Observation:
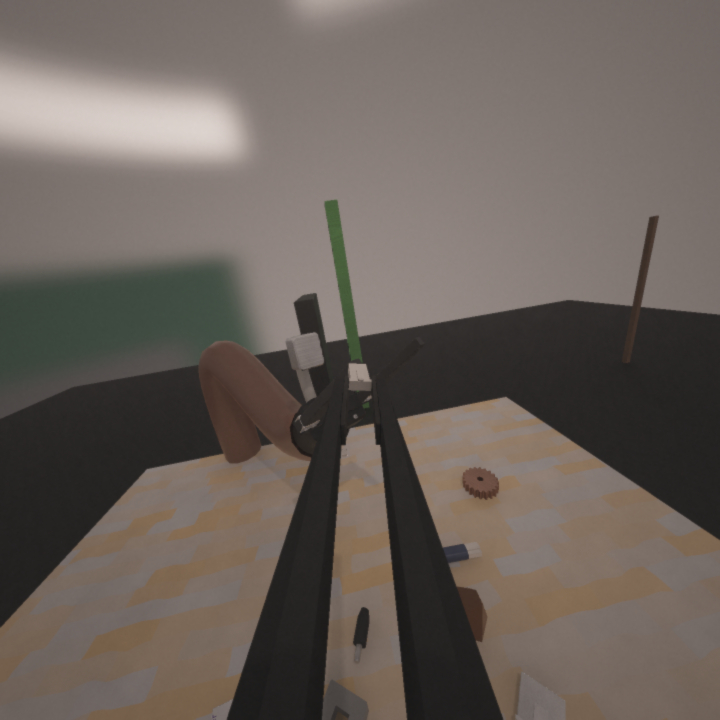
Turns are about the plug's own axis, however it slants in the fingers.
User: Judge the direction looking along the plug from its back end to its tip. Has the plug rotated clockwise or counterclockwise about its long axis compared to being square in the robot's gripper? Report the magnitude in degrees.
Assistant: 7° clockwise
